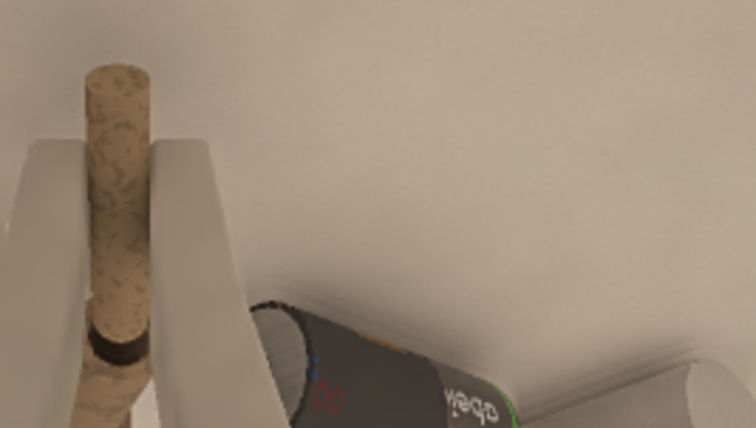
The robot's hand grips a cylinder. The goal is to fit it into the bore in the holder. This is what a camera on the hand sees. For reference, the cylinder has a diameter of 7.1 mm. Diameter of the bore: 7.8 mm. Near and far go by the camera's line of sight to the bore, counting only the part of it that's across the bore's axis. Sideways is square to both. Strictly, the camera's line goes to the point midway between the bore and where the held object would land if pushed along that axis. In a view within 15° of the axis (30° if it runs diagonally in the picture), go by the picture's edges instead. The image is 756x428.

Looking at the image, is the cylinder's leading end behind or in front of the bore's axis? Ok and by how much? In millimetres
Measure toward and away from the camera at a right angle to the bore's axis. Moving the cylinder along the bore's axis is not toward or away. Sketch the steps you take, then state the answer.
Leading end at (121, 334), bore at (119, 336)
Gap along the axis ≈ 2.1 mm
Pushed straight in, it lands at (117, 341)
Its miss has a component of 5.7 px toward the viewer
Scale that way ≈ 7.01 px/mm
Offset = 5.7 / 7.01 = 0.8 mm
Answer: in front, 0.8 mm
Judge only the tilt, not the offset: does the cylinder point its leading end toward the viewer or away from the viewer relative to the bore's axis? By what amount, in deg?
toward, 15°
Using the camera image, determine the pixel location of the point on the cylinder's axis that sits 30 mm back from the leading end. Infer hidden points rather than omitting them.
(118, 128)
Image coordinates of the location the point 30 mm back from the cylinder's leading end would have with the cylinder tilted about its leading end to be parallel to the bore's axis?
(192, 213)
